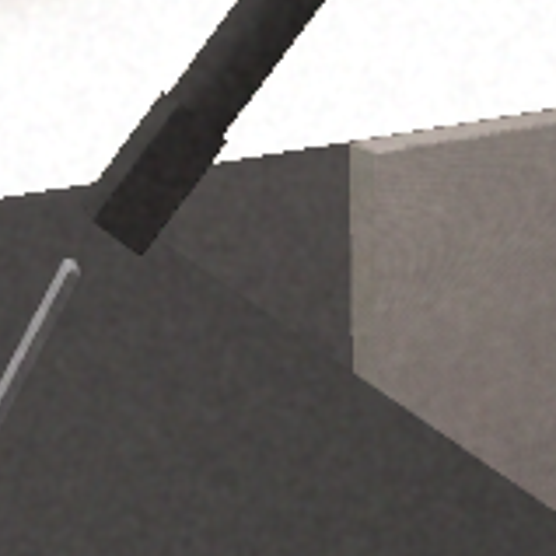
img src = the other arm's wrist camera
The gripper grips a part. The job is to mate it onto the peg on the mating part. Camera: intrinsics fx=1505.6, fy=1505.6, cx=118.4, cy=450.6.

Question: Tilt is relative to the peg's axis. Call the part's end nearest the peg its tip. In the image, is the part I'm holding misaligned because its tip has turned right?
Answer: No

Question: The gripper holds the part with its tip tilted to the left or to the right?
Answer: The tip is tilted to the left.

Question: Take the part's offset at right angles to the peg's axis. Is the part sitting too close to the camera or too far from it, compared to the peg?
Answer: Too close

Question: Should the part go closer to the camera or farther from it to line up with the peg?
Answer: Farther

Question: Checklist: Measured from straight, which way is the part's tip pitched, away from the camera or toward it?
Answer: The tip is pitched 5° toward the camera.

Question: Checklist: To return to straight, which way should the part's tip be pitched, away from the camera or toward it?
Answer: The tip should be pitched 5° away from the camera.
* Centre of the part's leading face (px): [109, 229]
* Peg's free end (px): [74, 264]
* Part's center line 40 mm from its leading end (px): [251, 39]
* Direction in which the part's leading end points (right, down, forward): [-0.60, 0.77, 0.19]
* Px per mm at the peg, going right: 5.4
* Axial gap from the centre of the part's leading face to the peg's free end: 11.3 mm
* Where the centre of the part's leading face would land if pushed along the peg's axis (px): [79, 285]
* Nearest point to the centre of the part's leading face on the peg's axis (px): [102, 210]
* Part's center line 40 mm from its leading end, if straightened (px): [221, 18]
